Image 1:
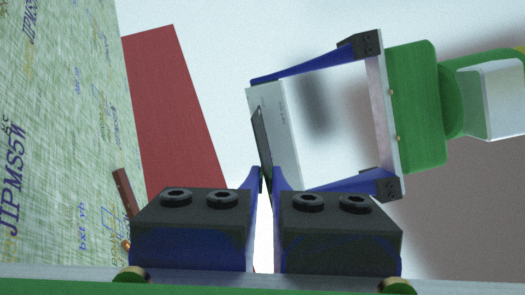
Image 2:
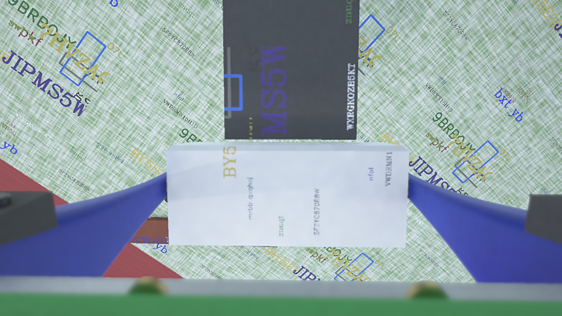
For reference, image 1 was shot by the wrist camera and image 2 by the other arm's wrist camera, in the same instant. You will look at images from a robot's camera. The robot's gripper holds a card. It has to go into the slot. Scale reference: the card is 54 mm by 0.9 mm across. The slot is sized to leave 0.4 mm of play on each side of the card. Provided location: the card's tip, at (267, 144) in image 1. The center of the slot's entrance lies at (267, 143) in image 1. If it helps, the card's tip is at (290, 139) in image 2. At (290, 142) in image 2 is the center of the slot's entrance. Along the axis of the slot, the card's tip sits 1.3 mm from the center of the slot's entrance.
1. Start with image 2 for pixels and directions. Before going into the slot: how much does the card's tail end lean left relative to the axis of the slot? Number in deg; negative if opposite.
0.0

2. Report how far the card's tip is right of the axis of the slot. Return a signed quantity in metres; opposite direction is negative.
0.000

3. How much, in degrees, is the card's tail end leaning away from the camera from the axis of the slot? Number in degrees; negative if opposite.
0.0

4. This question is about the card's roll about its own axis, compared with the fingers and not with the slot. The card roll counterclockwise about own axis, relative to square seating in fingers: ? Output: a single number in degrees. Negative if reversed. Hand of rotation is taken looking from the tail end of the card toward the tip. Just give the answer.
14.2
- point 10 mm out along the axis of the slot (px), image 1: (267, 146)
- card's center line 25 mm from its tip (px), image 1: (266, 152)
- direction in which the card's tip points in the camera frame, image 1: [0.03, -0.18, 0.98]
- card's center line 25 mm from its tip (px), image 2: (290, 77)
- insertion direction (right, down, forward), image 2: [0.00, 1.00, 0.09]
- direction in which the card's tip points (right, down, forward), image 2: [0.00, 1.00, 0.09]
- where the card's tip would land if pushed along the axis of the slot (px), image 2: (290, 142)
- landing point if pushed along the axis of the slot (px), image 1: (267, 144)
